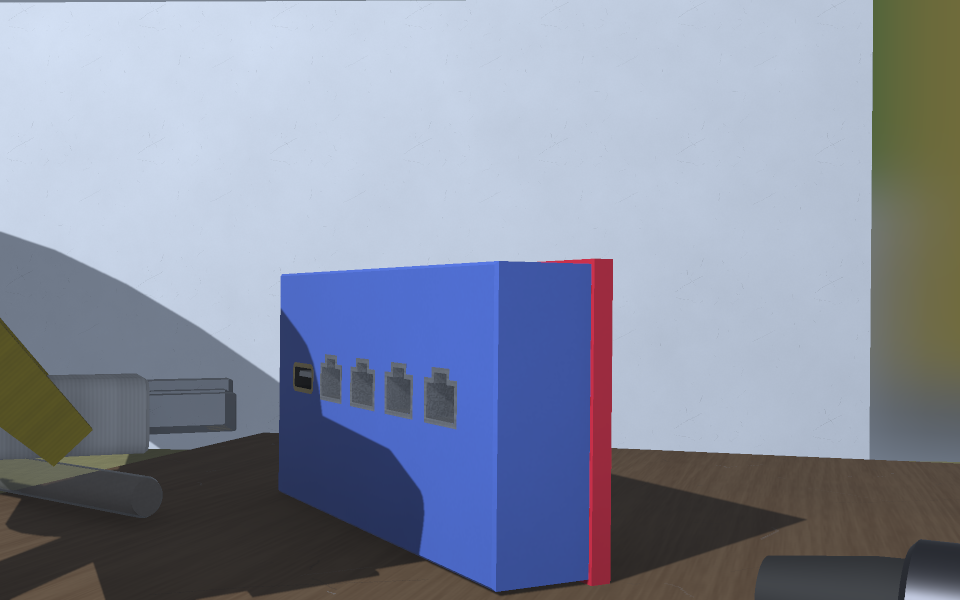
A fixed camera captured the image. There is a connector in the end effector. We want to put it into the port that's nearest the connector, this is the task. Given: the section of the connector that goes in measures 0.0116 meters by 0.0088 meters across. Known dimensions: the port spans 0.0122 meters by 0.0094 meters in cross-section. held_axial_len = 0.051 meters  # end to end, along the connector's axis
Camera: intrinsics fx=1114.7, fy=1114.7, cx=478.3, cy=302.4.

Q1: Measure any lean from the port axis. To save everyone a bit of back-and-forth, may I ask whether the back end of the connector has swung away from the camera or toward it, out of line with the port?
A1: Away
